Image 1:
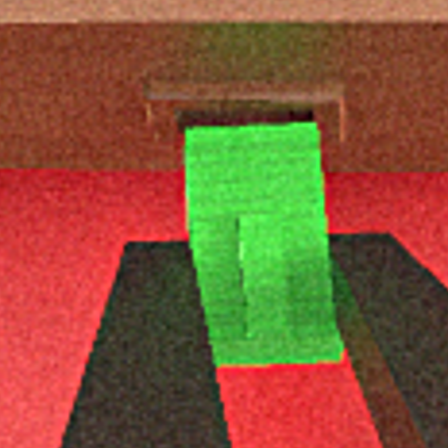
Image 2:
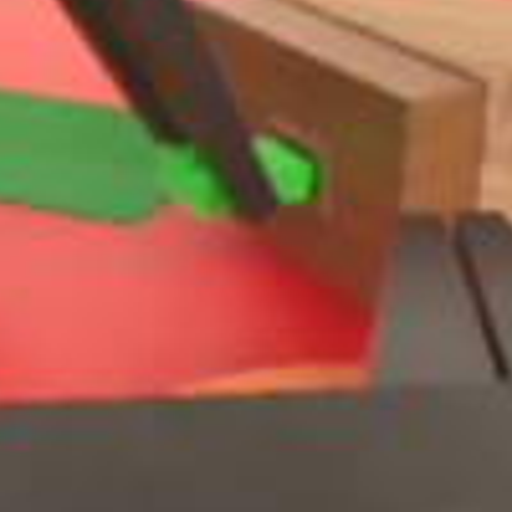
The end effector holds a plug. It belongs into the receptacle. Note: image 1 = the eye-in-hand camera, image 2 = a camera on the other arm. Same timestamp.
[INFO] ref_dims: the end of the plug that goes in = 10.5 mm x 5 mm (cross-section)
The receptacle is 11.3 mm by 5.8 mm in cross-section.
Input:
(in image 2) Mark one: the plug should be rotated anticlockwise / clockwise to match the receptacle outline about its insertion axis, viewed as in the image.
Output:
anticlockwise
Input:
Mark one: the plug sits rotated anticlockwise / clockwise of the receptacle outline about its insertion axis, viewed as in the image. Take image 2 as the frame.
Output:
clockwise
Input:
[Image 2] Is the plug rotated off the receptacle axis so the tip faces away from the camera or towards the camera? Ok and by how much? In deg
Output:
8 degrees away
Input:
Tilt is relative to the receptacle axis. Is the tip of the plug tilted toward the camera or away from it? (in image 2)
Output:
away
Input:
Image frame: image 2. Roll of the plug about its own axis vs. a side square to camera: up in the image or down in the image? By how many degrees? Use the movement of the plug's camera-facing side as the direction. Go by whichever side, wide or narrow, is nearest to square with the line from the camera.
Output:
Hard to tell from this view: probably between 13 degrees down and 46 degrees down. A closer look or another angle would help.
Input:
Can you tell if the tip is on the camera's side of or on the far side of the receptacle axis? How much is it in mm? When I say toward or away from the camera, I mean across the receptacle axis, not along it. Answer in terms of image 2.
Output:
0.4 mm to the camera's side
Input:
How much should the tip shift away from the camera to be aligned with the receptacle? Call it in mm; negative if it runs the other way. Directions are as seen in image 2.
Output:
+0.4
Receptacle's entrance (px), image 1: (245, 122)
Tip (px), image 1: (249, 137)
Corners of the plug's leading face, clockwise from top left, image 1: (184, 126), (316, 120), (312, 148), (183, 154)
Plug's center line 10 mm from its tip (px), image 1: (257, 249)
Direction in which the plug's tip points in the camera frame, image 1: [-0.03, -0.91, 0.41]
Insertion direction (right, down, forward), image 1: [0.06, -0.95, 0.29]
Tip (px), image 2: (287, 167)
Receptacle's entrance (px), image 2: (294, 166)
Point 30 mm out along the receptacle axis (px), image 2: (106, 203)
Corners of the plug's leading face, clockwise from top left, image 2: (269, 138), (313, 166), (306, 198), (263, 169)
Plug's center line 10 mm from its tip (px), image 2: (232, 174)
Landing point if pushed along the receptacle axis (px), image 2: (296, 166)
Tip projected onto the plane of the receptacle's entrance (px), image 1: (249, 121)
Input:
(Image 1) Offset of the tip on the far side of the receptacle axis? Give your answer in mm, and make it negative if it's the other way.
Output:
-0.1
